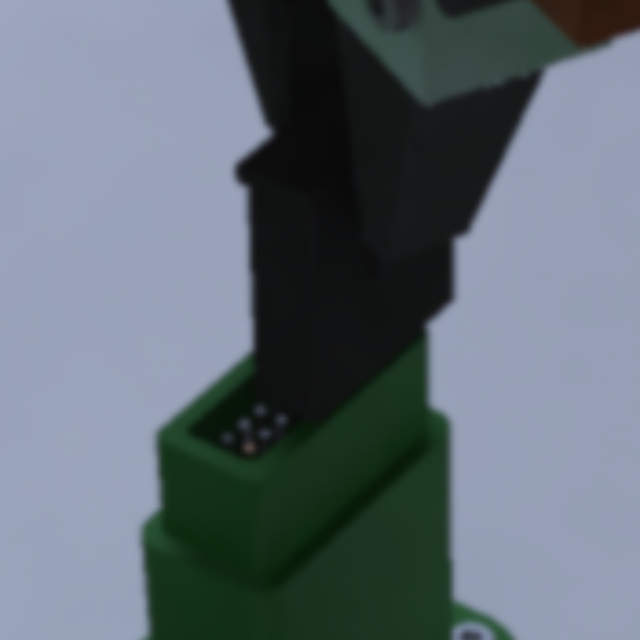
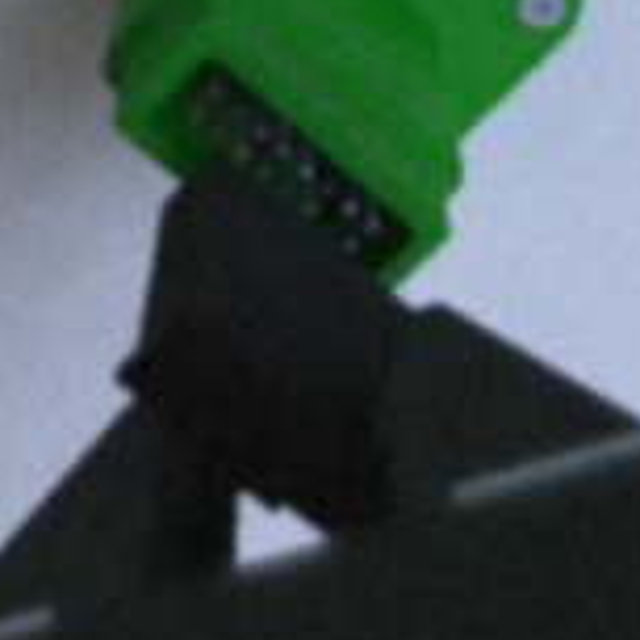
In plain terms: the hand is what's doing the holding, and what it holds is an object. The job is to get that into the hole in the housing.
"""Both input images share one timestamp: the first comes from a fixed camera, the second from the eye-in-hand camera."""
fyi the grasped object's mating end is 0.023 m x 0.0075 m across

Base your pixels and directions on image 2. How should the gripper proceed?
Move the object 0.8 mm to the left and 6.0 mm nearer to the camera. Then slide it straight in.

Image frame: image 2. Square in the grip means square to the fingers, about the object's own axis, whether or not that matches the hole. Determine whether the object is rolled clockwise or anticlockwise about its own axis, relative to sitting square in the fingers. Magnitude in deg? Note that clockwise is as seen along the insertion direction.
27 degrees anticlockwise

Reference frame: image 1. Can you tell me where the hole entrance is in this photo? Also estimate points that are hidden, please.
[294, 381]

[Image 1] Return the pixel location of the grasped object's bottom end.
[356, 347]

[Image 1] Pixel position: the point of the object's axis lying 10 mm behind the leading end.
[355, 262]

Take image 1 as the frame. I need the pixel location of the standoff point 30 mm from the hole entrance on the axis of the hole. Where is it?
[283, 119]

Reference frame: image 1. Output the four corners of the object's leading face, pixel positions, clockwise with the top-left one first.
[251, 396], [394, 272], [458, 299], [316, 426]

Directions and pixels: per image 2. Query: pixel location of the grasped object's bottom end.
[292, 261]

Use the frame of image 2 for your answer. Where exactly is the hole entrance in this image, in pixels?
[285, 179]

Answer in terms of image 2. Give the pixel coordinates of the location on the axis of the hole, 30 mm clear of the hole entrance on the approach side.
[279, 371]

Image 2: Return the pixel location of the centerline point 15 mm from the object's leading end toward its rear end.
[289, 357]

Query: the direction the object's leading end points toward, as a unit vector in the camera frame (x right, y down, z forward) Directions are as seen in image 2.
[0.01, -0.54, 0.84]

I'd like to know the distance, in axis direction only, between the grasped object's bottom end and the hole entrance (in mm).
2.9

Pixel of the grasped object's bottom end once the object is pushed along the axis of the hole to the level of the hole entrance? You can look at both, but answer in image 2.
[293, 245]

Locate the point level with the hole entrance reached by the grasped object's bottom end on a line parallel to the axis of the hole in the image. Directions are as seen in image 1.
[357, 371]
